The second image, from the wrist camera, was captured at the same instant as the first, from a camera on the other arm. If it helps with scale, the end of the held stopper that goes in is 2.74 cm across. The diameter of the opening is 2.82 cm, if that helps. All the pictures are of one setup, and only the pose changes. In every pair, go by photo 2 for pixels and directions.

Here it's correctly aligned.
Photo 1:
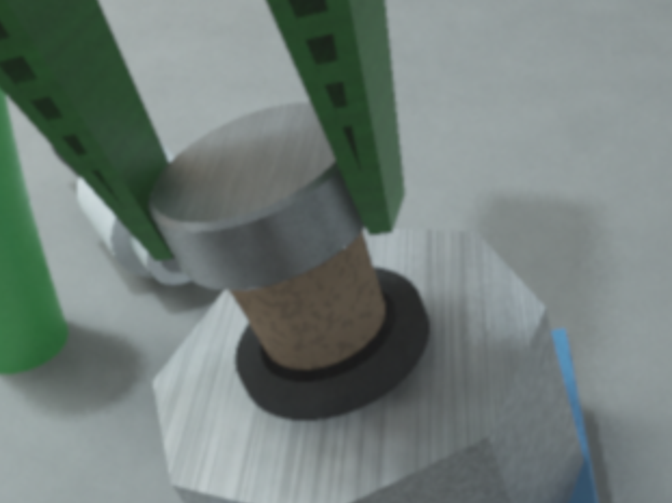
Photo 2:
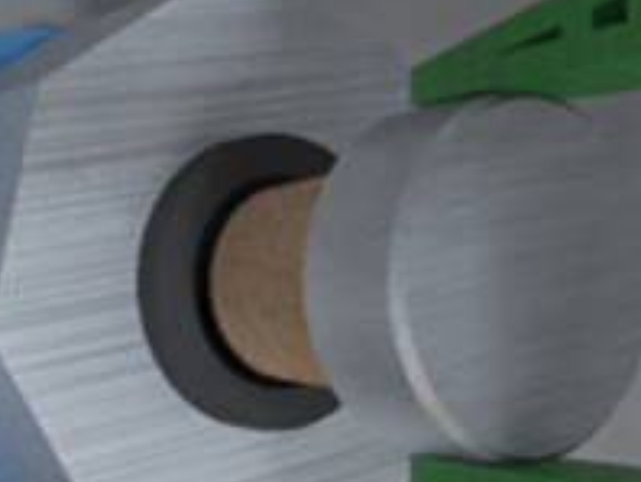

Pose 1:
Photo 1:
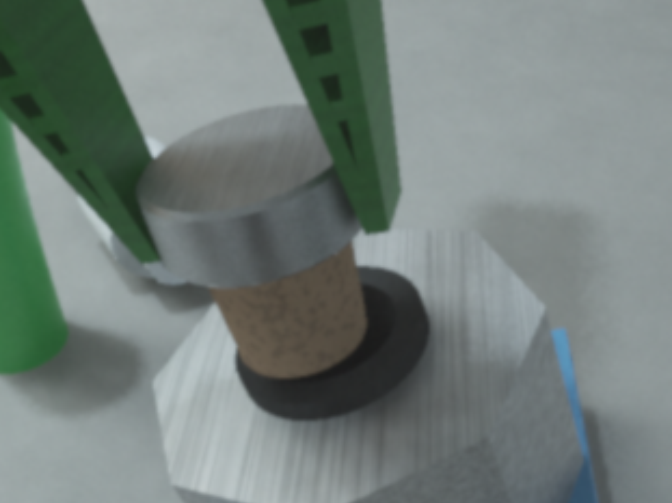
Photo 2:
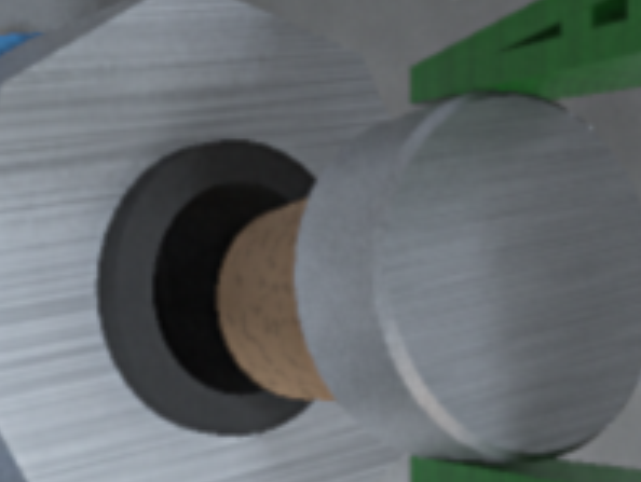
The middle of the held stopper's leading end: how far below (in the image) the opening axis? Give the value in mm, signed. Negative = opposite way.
2.0

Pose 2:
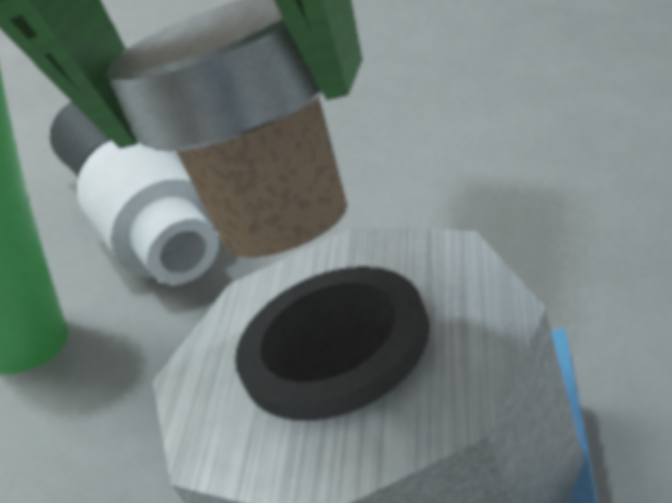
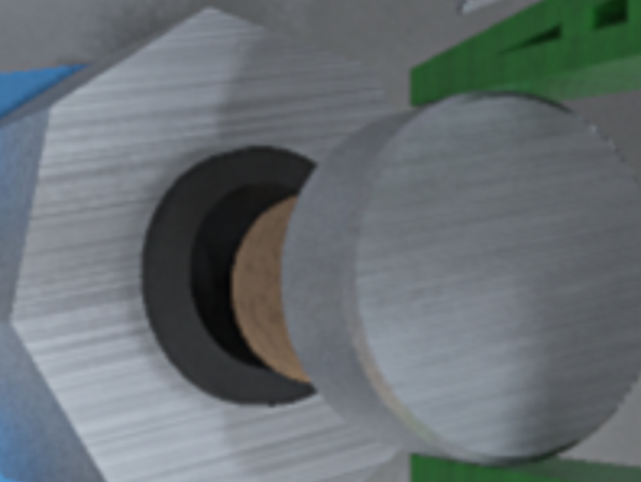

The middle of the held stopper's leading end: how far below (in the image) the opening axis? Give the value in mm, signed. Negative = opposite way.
2.4

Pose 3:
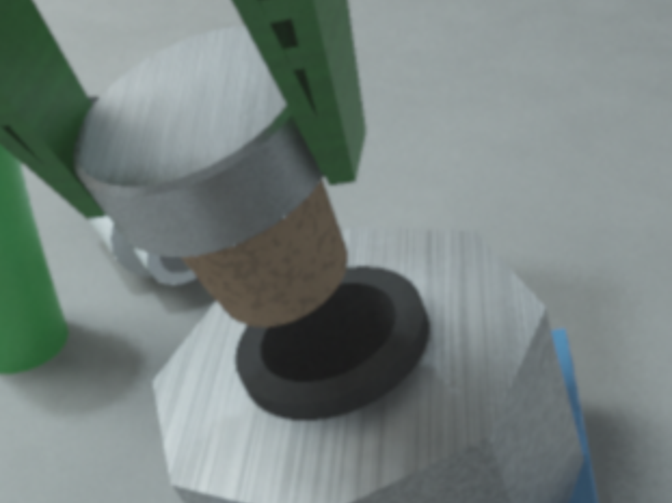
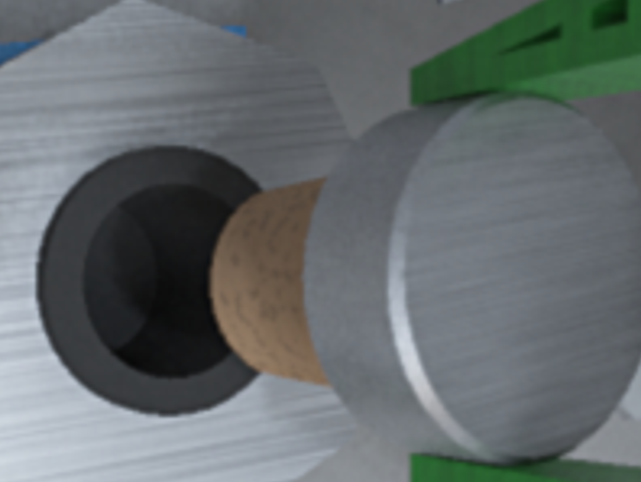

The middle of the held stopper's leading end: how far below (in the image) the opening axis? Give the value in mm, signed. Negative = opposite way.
-0.5
